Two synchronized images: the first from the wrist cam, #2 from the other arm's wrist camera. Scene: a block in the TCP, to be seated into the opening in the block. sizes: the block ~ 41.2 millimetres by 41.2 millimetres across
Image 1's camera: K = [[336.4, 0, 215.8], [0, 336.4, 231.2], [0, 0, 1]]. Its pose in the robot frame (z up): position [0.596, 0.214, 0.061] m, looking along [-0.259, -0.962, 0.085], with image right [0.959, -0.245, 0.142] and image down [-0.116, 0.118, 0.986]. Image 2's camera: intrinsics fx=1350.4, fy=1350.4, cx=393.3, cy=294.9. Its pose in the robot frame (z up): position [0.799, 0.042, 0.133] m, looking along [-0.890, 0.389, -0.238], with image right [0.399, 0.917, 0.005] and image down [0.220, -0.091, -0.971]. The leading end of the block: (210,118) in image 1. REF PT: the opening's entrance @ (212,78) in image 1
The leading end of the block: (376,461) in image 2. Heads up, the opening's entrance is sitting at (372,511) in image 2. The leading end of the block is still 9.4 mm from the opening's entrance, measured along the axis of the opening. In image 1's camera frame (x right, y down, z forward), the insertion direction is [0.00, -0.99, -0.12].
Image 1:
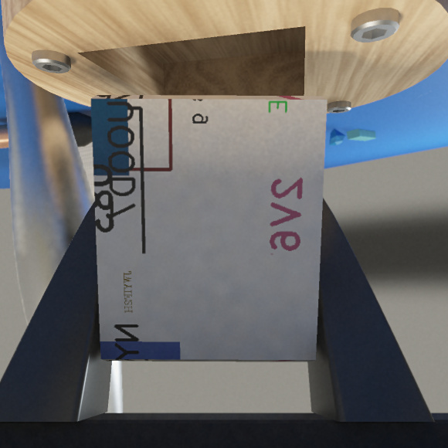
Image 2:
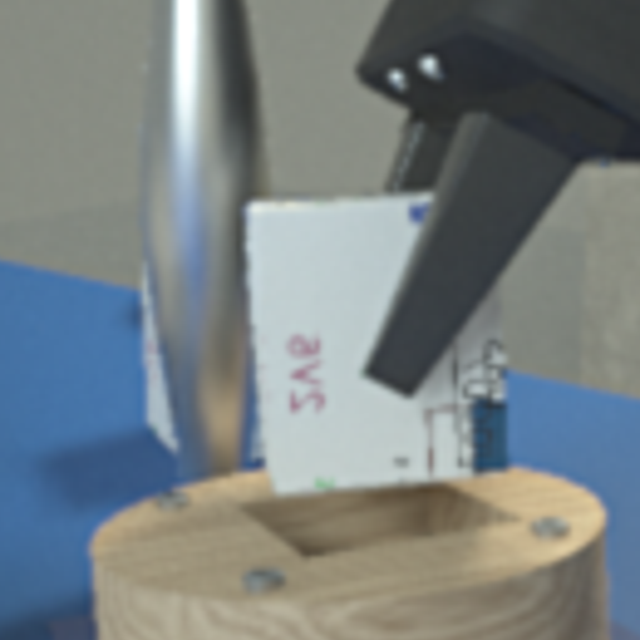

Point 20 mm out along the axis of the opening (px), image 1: (212,165)
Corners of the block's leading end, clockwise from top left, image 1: (96,94), (320,96), (279,133), (144,132)
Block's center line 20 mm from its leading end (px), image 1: (210,204)
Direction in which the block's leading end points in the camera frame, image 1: [0.00, -0.99, -0.12]
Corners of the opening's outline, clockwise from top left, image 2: (233,504), (427,473), (524,519), (305,558)
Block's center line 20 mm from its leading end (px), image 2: (370,357)
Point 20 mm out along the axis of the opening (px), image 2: (366,407)
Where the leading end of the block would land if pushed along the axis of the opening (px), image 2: (379,510)
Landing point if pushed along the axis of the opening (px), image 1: (210,77)
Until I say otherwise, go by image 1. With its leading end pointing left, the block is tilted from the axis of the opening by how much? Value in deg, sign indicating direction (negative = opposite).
0
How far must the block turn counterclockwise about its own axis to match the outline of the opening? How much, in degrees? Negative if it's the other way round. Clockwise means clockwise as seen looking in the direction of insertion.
14
